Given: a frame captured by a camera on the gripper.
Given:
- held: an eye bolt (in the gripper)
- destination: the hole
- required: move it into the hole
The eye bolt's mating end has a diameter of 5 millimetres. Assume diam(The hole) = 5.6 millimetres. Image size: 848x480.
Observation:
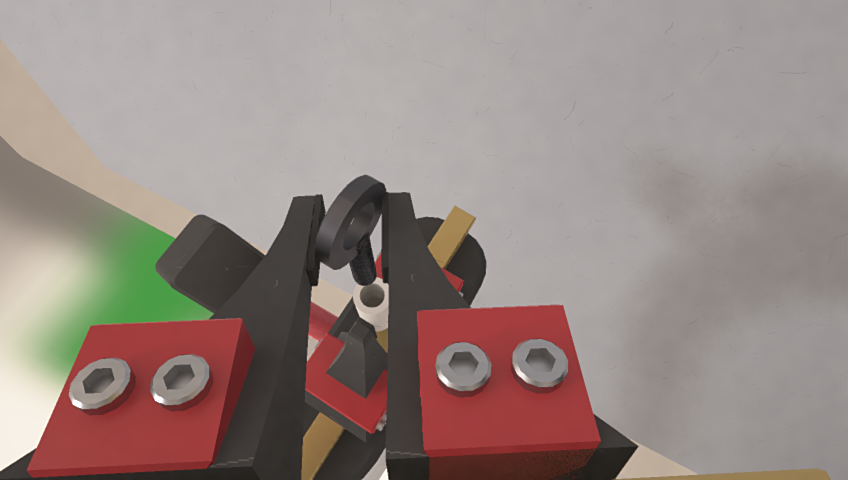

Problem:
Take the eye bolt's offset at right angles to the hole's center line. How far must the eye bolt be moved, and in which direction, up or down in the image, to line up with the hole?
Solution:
1.8 mm down
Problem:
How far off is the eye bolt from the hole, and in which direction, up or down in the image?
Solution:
1.8 mm up
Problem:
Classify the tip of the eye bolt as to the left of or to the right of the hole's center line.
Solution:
Left
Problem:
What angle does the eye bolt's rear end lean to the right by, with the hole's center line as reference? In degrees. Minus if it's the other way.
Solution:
-1.2
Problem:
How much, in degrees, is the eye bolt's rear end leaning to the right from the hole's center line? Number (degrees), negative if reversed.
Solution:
-1.2
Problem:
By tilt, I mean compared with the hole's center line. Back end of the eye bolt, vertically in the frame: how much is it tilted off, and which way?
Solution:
4.5°, up
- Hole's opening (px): (372, 295)
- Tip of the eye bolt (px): (365, 275)
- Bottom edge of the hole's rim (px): (371, 307)
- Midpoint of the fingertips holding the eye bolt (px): (353, 201)
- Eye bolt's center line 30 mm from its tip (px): (348, 209)
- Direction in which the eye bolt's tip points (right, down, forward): [-0.01, 0.40, 0.92]
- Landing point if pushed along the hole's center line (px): (368, 287)
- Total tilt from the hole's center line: 4.7 deg
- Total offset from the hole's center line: 2.1 mm
